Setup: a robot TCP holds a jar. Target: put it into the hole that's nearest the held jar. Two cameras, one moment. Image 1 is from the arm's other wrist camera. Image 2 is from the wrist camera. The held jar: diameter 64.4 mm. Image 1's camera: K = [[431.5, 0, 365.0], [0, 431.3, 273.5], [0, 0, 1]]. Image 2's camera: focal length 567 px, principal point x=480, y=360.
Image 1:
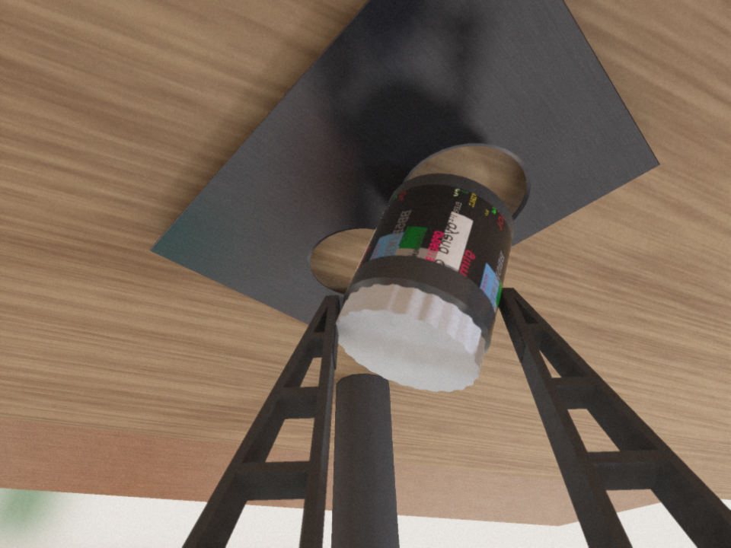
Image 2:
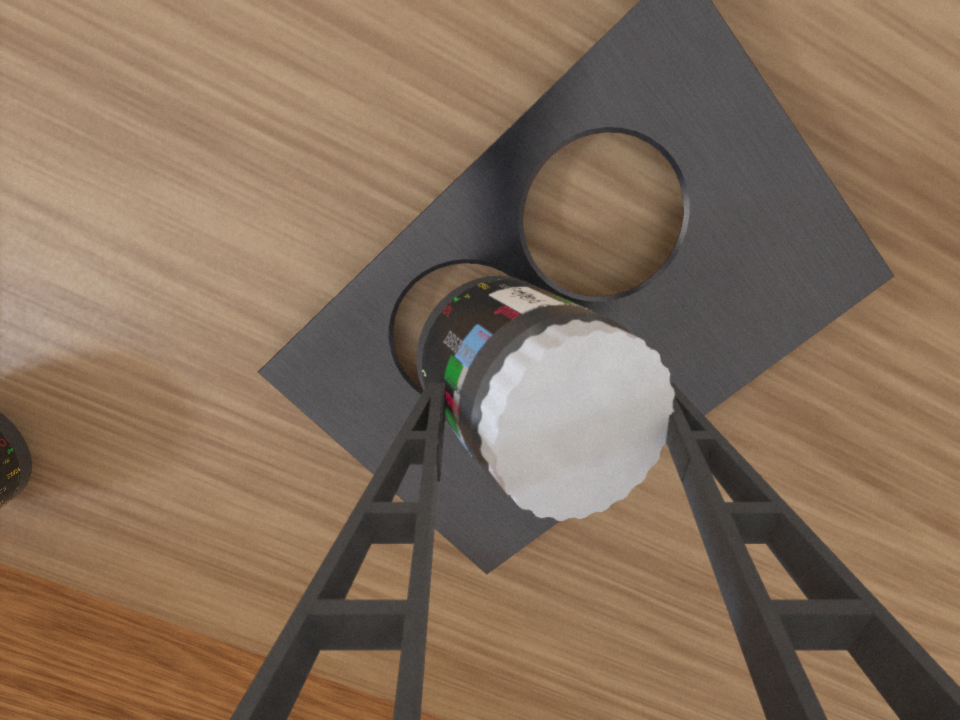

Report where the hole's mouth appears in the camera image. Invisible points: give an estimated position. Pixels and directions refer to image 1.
x=462, y=200

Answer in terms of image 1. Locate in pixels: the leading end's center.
x=448, y=222

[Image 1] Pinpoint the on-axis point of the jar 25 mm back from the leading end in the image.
x=436, y=258

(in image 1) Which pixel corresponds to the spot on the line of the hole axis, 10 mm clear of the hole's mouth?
x=465, y=212

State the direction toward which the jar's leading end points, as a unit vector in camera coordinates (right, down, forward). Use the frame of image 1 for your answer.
[0.34, -0.75, 0.56]

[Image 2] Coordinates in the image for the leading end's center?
x=489, y=351

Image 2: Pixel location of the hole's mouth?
x=467, y=338

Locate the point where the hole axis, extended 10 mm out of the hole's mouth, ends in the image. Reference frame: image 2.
x=467, y=345

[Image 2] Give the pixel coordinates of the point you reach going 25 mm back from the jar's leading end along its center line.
x=514, y=370

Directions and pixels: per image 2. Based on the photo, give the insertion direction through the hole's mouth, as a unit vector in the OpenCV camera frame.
[0.00, -0.35, 0.94]

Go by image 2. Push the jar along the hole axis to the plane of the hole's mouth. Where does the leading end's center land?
x=489, y=338

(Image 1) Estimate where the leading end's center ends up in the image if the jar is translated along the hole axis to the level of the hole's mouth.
x=444, y=200

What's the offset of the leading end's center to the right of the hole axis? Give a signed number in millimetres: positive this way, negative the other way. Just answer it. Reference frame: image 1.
-9.3

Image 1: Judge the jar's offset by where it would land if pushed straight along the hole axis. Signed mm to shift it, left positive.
-9.3 mm

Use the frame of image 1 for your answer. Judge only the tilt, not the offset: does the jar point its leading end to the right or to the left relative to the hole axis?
right

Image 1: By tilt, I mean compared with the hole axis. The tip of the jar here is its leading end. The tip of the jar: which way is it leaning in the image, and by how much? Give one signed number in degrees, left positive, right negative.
-20.6°
